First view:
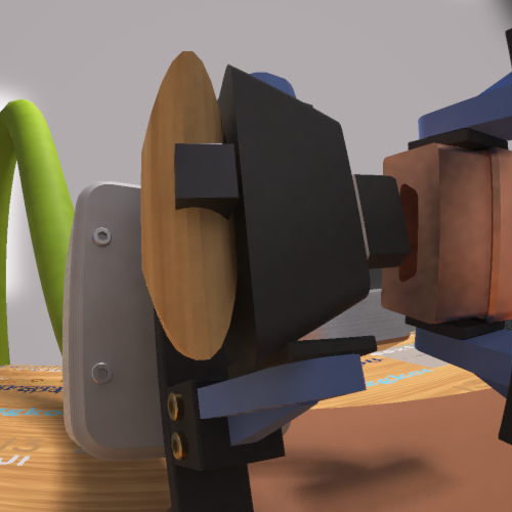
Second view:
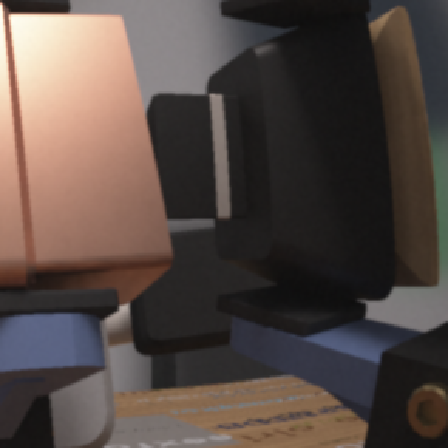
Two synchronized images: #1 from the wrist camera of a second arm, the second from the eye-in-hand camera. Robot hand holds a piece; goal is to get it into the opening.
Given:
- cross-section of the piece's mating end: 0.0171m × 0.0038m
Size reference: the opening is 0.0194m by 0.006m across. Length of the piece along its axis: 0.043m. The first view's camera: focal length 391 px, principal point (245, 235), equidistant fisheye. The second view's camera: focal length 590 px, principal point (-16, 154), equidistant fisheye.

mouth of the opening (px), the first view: (408, 233)
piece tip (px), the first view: (398, 216)
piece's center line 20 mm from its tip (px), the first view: (291, 218)
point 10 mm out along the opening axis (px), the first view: (364, 232)
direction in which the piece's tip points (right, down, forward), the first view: [0.98, -0.03, 0.21]
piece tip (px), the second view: (152, 157)
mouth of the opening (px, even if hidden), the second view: (124, 161)
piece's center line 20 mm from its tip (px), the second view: (279, 158)
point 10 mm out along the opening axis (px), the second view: (197, 158)
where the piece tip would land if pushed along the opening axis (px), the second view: (111, 158)
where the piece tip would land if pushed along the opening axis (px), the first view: (423, 217)

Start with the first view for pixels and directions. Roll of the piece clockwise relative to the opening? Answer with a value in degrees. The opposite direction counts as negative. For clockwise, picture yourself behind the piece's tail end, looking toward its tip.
-17

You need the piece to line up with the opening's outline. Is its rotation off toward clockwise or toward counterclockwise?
It's off toward counterclockwise.

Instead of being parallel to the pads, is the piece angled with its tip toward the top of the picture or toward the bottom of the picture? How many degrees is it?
0 deg

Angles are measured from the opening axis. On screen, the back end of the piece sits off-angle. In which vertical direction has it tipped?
Down

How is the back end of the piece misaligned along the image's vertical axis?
Tilted down

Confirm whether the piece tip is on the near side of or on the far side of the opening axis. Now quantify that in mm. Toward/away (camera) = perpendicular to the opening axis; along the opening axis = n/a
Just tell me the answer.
5 mm to the near side

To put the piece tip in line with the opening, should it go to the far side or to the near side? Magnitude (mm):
5 mm to the far side
